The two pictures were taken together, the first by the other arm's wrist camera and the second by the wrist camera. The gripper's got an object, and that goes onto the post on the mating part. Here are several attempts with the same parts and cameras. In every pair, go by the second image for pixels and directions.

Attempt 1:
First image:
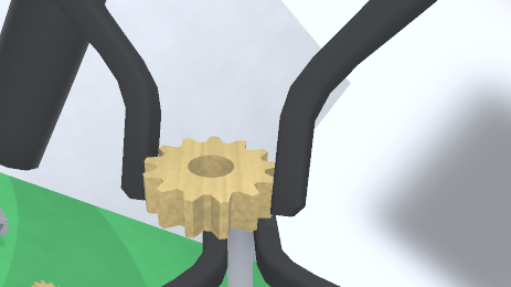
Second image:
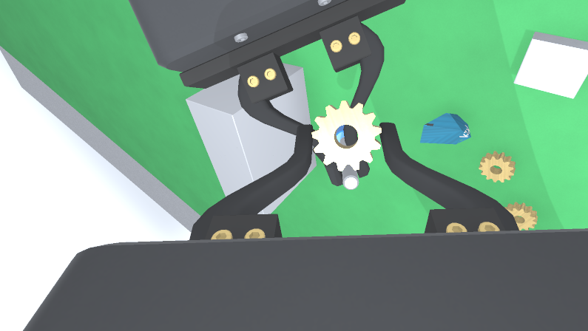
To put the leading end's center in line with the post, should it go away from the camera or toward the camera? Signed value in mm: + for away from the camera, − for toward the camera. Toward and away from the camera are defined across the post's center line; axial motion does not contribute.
22.3

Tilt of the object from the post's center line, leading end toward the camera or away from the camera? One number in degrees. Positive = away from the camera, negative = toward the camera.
11

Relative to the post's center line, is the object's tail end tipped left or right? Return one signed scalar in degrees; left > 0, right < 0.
5

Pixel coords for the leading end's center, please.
(347, 134)

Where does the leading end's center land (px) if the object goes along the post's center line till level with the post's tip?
(347, 132)

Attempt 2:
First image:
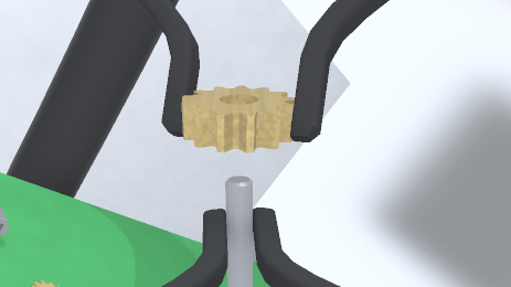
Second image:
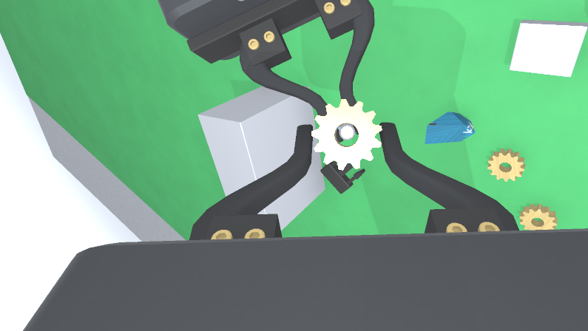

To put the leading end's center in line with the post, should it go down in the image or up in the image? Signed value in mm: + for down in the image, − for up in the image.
0.0

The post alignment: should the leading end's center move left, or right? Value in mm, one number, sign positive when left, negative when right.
0.0

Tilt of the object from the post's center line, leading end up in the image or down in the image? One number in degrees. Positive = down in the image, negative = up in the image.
4

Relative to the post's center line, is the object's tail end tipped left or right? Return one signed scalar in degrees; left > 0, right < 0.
3

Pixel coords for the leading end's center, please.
(347, 134)

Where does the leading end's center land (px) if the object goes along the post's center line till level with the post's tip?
(347, 132)

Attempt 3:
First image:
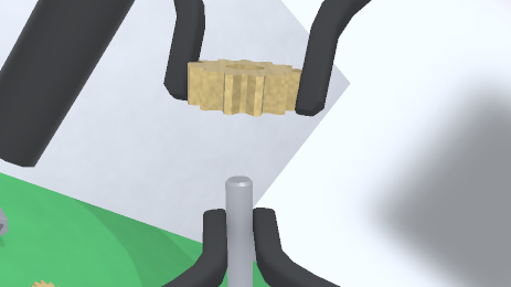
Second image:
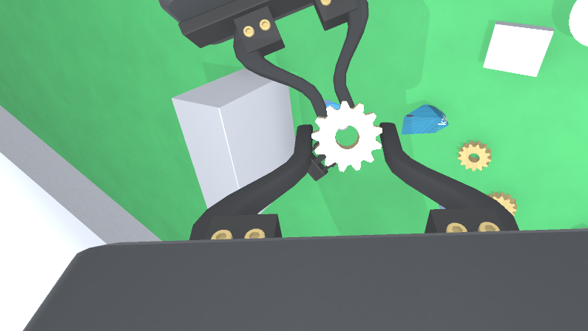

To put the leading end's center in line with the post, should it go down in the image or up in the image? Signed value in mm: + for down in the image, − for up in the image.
-3.0

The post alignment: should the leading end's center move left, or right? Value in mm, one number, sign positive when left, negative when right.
-0.1

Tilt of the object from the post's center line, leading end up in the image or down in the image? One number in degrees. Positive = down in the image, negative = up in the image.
0

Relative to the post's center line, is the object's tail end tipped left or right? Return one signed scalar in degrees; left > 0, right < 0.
4

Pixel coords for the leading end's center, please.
(346, 134)

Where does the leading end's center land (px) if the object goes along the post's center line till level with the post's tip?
(341, 129)

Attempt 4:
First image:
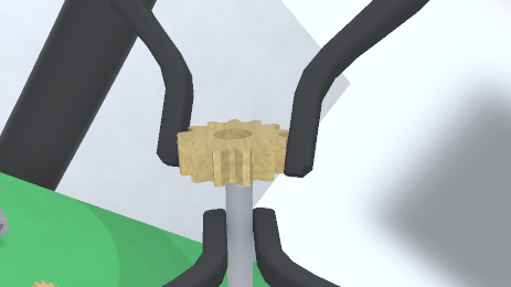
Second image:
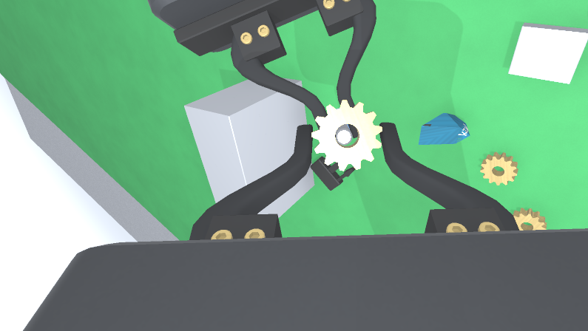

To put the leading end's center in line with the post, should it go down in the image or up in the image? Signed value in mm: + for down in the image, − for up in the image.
1.4

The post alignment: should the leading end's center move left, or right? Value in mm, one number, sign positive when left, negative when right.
0.8

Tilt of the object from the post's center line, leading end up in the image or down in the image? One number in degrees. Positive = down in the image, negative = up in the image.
3

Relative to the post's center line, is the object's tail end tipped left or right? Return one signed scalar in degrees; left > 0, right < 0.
0

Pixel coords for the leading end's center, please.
(346, 134)

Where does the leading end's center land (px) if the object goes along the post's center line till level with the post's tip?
(346, 133)
